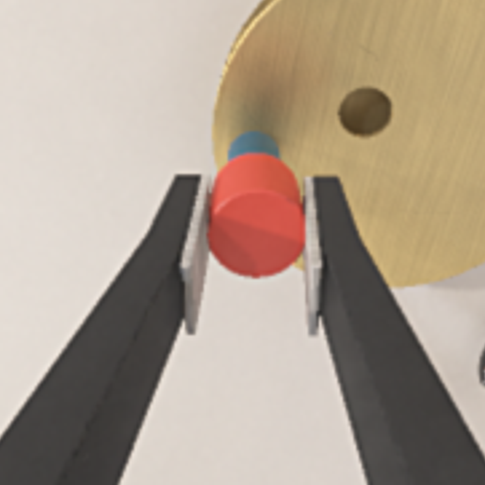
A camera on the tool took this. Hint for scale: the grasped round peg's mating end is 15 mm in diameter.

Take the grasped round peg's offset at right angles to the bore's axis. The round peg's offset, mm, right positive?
-32.8 mm

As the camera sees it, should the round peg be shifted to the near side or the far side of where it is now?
the near side

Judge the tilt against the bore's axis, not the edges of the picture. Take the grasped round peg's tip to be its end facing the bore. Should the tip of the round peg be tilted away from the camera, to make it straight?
No

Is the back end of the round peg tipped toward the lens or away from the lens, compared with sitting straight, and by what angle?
Toward the lens, 4°

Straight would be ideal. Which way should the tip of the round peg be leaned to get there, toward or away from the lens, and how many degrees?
Toward the lens, 4°

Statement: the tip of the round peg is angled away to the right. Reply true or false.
false
